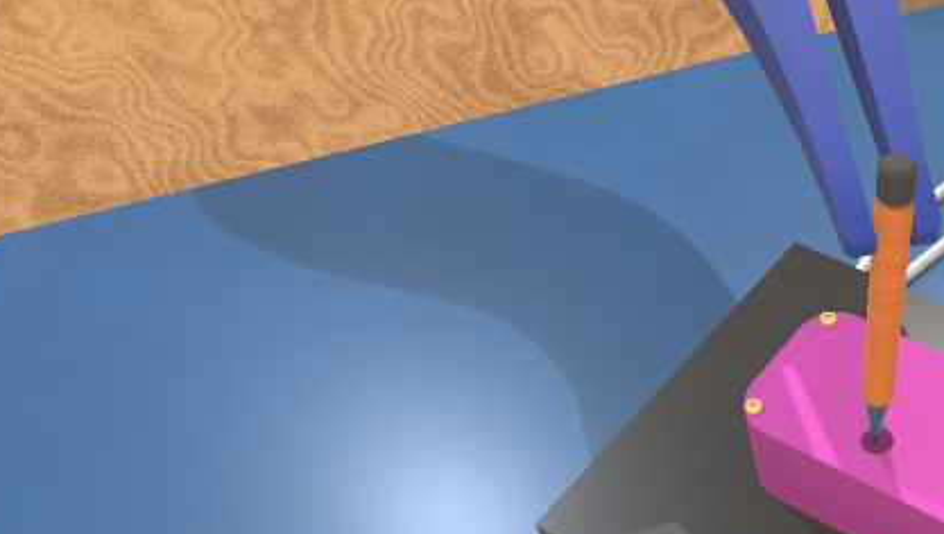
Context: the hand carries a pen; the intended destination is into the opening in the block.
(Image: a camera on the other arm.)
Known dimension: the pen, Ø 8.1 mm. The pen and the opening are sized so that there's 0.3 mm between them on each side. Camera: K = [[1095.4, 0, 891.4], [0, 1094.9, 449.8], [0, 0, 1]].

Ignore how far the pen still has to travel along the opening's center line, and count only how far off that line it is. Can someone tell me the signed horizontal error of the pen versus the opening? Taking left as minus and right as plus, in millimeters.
-0.9 mm
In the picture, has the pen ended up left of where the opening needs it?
Yes
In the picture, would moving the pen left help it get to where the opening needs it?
No
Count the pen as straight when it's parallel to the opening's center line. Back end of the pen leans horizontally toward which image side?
Right
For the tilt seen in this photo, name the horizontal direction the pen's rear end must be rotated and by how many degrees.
Left, 5°
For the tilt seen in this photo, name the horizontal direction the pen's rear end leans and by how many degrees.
Right, 5°
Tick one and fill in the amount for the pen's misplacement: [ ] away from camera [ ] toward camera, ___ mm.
Toward camera, 1.5 mm
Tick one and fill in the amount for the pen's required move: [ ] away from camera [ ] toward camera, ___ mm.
Away from camera, 1.5 mm
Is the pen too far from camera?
No
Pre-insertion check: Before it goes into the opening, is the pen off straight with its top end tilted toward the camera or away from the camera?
Its top end is tilted 3° away from the camera.
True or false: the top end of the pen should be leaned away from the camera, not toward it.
False
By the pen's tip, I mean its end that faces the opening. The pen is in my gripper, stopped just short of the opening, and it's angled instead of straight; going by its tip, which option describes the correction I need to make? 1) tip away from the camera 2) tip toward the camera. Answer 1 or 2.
1
